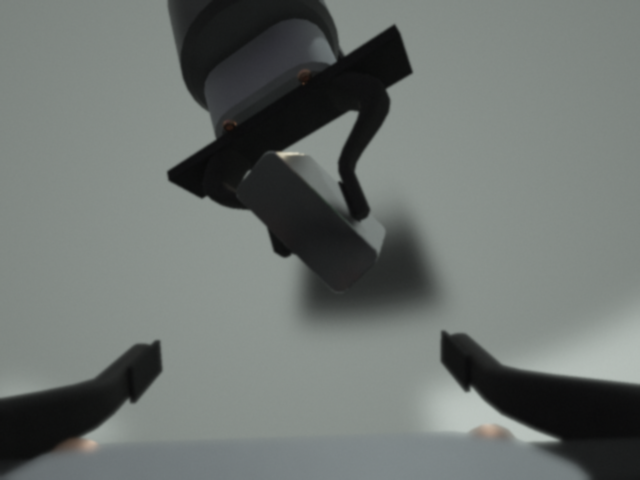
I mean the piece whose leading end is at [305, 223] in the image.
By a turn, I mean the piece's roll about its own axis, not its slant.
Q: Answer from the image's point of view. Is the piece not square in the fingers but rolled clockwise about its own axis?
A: no
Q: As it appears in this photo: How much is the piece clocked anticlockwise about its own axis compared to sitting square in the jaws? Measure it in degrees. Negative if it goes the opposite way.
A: 19
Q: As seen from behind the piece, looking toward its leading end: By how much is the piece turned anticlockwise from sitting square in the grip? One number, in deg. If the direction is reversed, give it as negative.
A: -19
